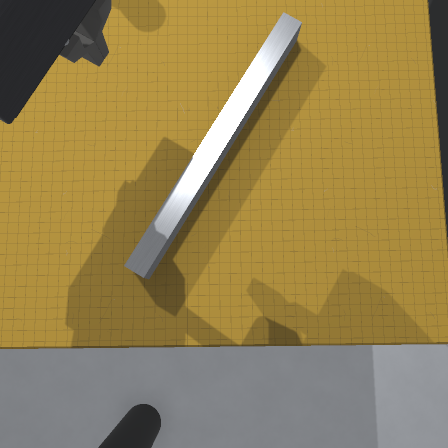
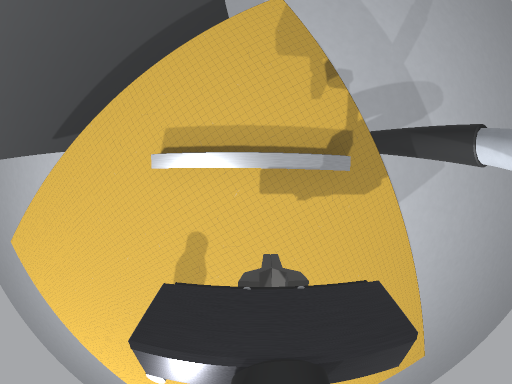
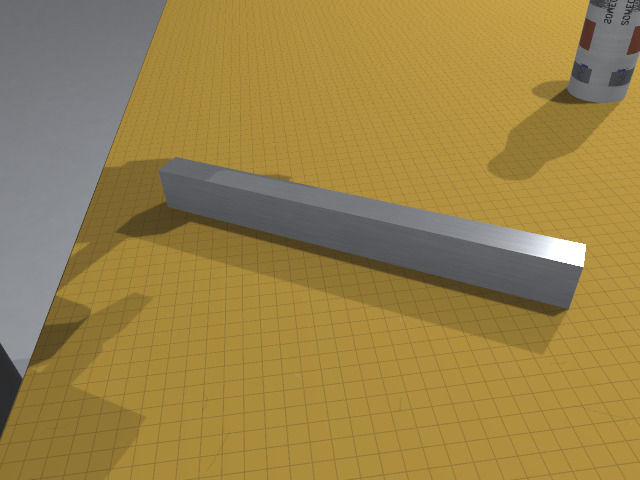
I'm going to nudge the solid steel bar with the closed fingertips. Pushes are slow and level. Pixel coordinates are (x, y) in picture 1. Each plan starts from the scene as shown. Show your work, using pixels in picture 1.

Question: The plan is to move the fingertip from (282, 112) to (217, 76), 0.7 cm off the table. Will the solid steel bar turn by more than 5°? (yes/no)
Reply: Center of mass: (216, 144)
Looking along the push, its line passes 5.9 cm right of the center of mass.
Pushing on the right turns it counterclockwise.
Answer: yes

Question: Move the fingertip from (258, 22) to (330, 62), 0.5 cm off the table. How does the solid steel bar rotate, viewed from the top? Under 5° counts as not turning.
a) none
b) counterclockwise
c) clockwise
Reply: Center of mass: (216, 144)
Looking along the push, its line passes 12.6 cm left of the center of mass.
Pushing on the left turns it clockwise.
Answer: c

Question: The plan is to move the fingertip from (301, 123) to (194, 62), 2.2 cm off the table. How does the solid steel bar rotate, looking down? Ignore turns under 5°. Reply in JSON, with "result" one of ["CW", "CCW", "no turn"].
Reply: Center of mass: (216, 144)
Looking along the push, its line passes 5.4 cm right of the center of mass.
Pushing on the right turns it counterclockwise.
Answer: {"result": "CCW"}
